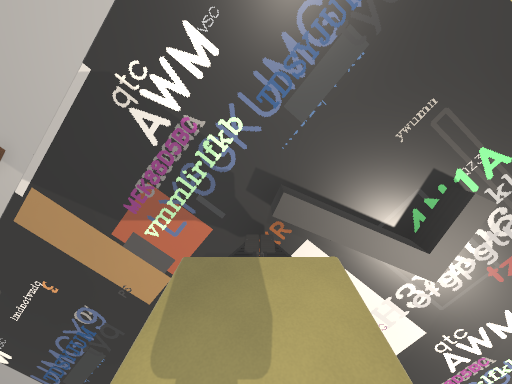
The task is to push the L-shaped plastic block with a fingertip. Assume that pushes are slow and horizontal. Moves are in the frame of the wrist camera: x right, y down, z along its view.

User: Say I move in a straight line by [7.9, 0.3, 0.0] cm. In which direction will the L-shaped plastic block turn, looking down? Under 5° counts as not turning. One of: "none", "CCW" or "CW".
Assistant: none
